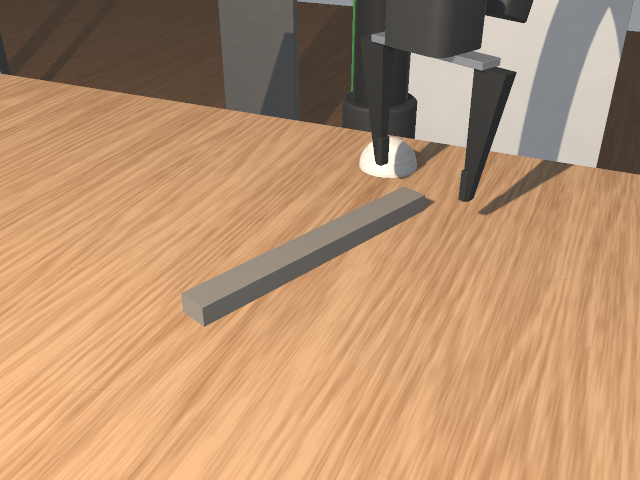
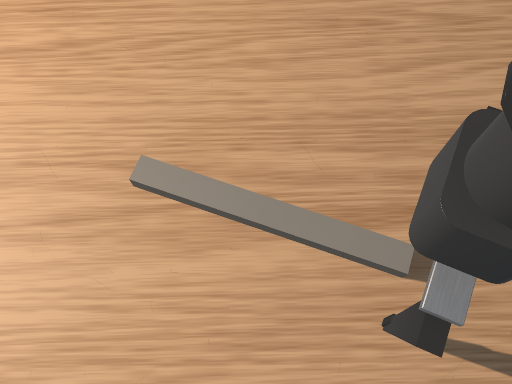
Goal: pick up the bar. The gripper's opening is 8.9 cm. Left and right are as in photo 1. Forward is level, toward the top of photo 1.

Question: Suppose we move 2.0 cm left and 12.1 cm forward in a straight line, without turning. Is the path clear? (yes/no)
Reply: yes
